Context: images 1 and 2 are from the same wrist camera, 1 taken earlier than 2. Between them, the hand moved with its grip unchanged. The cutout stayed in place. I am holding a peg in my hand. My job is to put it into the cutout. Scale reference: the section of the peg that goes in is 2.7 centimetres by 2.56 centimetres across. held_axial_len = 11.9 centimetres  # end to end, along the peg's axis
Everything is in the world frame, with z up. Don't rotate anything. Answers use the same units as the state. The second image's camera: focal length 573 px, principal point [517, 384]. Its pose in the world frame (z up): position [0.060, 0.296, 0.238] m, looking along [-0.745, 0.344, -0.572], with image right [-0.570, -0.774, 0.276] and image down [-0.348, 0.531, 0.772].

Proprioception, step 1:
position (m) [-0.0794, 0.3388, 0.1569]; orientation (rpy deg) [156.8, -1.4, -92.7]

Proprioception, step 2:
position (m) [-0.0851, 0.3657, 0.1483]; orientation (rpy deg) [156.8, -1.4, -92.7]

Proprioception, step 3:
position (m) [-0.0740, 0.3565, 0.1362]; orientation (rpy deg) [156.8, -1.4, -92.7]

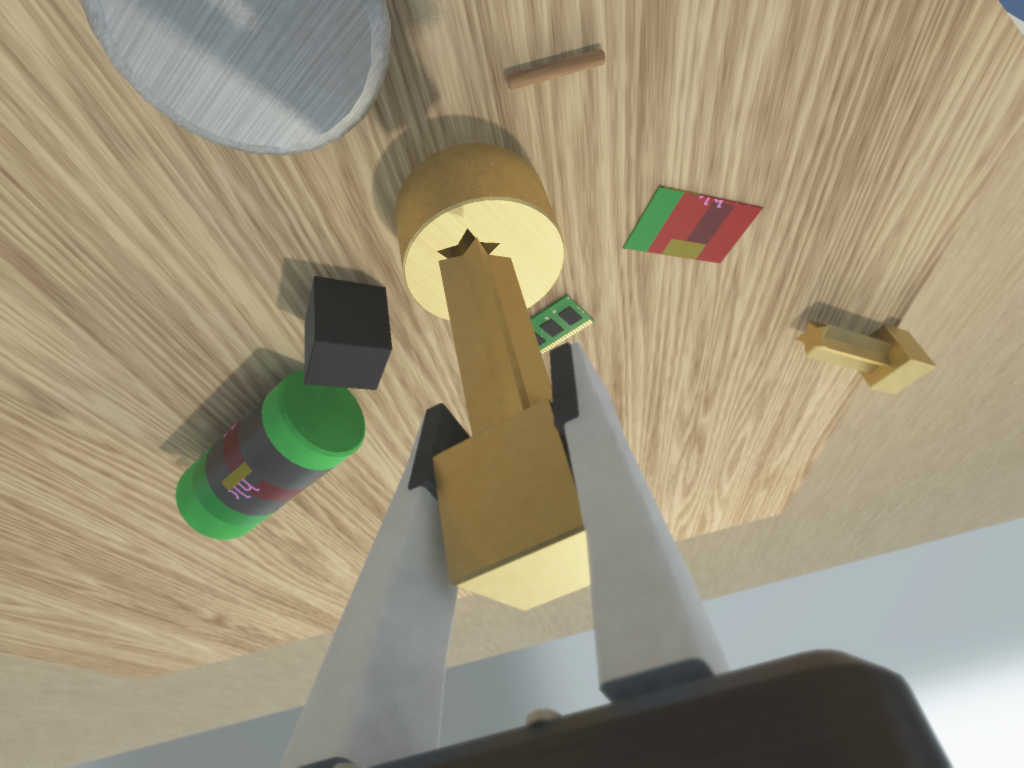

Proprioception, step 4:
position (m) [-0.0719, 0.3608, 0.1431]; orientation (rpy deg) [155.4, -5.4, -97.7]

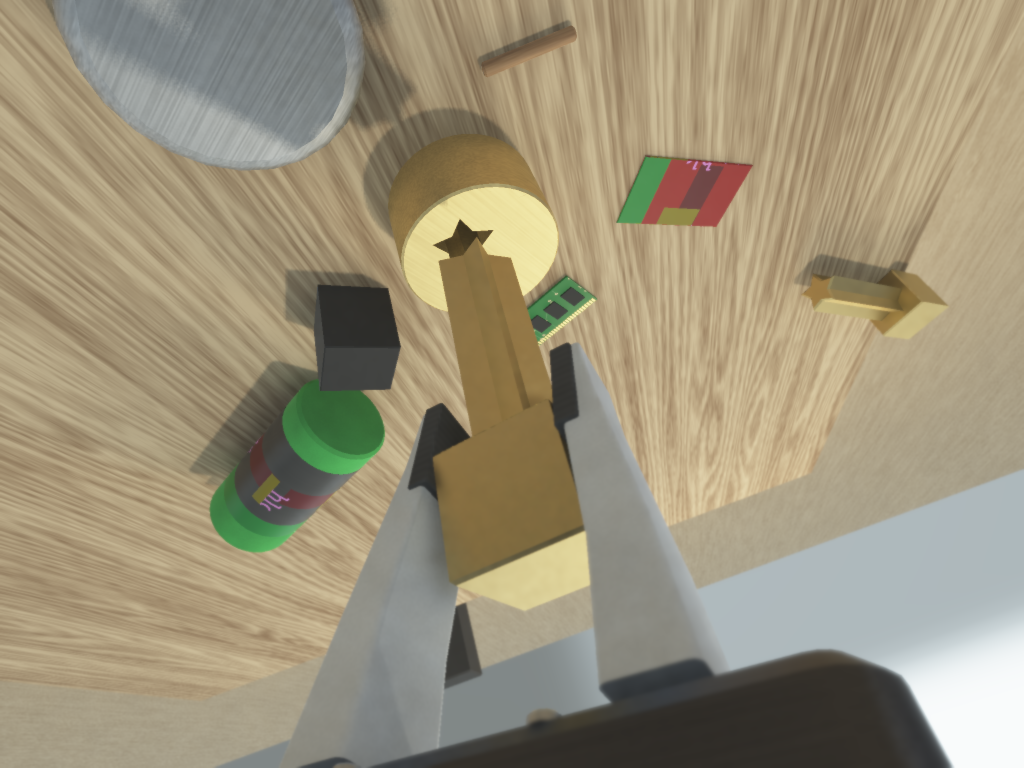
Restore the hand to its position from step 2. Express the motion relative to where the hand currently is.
[-0.0132, 0.0049, 0.0052]
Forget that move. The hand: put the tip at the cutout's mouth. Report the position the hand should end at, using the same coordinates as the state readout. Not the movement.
[-0.0909, 0.3704, 0.1055]
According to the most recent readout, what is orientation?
[155.4, -5.4, -97.7]
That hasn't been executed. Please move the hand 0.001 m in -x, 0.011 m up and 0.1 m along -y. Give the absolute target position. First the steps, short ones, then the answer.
Now at [-0.0719, 0.3608, 0.1431]
Move by [-0.0010, -0.1000, 0.0110]
x: -0.0719 - 0.0010 = -0.0729
y: 0.3608 - 0.1000 = 0.2608
z: 0.1431 + 0.0110 = 0.1541
Final answer: [-0.0729, 0.2608, 0.1541]
